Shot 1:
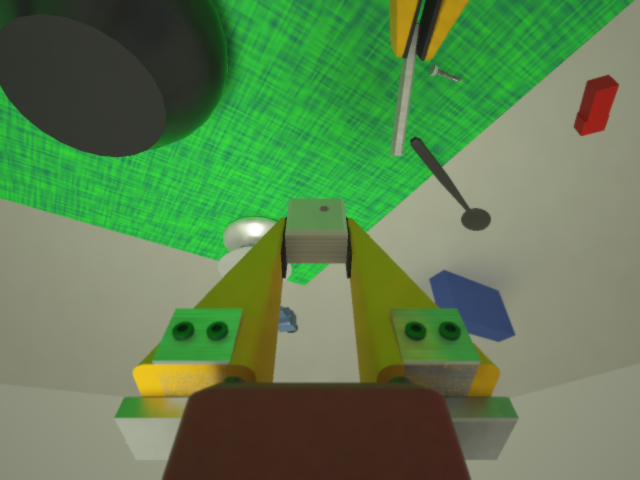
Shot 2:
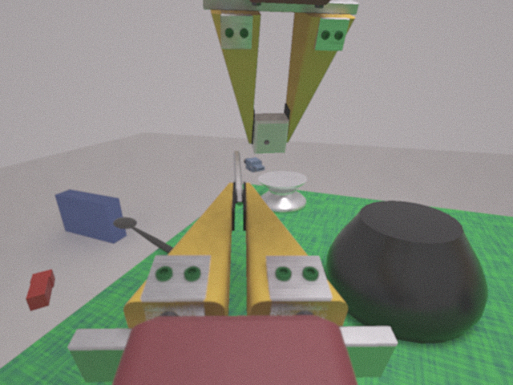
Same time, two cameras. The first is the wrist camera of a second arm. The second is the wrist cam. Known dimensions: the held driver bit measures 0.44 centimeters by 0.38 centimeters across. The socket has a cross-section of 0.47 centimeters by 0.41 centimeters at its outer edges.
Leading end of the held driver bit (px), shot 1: (396, 155)
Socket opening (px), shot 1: (324, 208)
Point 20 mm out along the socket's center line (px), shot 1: (325, 165)
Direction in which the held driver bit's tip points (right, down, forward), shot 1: [-0.05, 0.92, 0.40]
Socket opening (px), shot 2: (266, 142)
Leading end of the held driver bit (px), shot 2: (236, 152)
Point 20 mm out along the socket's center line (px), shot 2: (272, 155)
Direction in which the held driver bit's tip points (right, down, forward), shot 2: [-0.08, -0.76, 0.65]
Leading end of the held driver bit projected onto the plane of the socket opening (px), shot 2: (232, 134)
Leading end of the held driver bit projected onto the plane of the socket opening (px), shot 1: (387, 218)
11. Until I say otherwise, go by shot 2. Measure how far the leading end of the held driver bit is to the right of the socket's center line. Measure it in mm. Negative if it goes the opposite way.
-21.7
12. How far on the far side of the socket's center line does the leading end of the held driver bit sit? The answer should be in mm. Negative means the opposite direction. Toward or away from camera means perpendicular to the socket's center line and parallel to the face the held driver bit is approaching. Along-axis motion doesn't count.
-14.2
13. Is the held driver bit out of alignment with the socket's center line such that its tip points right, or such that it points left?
Right
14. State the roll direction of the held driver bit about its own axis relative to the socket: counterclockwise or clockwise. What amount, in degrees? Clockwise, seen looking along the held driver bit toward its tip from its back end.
Unclear from this view: probably between 26° clockwise and 11° counterclockwise. A closer look or another angle would help.
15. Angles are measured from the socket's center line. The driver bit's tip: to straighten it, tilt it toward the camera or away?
Away, by 13°.
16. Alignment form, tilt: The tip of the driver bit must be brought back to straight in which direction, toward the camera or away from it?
The tip must be brought back 13° away from the camera.
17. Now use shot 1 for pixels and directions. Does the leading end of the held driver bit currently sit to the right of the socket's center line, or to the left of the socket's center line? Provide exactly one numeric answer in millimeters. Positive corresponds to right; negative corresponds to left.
+25.7
